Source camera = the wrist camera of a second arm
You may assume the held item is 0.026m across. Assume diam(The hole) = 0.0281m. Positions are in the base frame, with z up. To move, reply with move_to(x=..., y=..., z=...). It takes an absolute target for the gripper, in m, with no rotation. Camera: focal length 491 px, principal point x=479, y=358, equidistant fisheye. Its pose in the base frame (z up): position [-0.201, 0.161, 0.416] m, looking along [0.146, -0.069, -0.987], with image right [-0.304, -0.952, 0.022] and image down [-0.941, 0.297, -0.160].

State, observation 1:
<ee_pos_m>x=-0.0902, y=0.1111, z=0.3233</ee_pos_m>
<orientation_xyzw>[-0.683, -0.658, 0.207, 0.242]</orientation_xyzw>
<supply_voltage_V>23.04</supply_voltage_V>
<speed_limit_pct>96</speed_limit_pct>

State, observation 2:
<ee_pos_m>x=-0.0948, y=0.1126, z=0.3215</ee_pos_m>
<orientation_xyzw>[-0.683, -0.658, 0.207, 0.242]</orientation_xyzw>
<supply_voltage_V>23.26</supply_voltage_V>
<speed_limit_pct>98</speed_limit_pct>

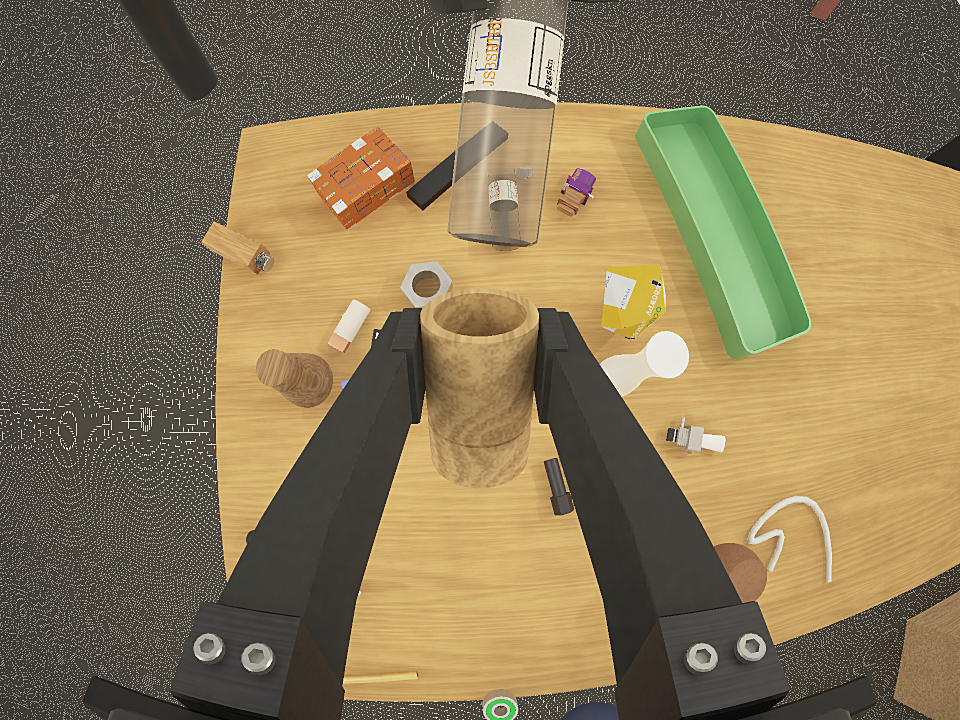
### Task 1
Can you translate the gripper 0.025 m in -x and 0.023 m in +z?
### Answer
move_to(x=-0.1198, y=0.1126, z=0.3445)

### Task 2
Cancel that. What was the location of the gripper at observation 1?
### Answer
x=-0.0902, y=0.1111, z=0.3233

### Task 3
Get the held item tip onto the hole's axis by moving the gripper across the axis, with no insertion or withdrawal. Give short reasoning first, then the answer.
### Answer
Now at x=-0.0948, y=0.1126, z=0.3215
Move by x=-0.0004, y=0.0039, z=0.0017
x: -0.0948 - 0.0004 = -0.0952
y: 0.1126 + 0.0039 = 0.1165
z: 0.3215 + 0.0017 = 0.3232
=> move_to(x=-0.0952, y=0.1165, z=0.3232)
